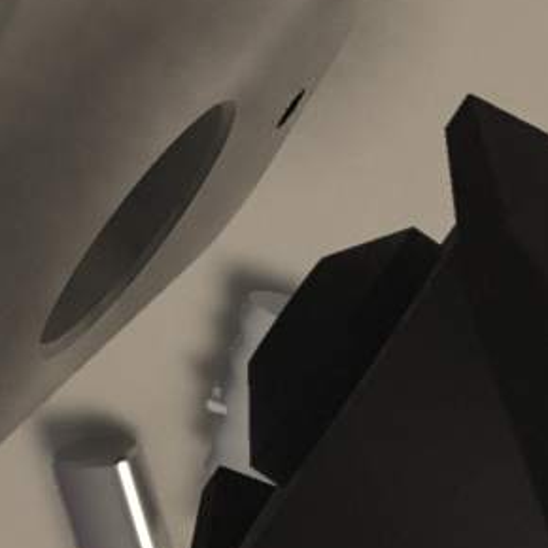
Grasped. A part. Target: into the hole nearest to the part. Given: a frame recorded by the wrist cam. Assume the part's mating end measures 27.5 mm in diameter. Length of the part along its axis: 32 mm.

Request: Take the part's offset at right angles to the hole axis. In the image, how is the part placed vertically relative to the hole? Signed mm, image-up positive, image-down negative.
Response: +1.2 mm
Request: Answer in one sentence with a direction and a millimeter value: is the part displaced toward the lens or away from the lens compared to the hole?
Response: It is displaced 1.8 mm away from the lens.
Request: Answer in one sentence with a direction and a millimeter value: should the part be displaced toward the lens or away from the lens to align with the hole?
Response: It should be displaced 1.8 mm toward the lens.
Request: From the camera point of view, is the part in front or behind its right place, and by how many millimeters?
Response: Behind, 1.8 mm
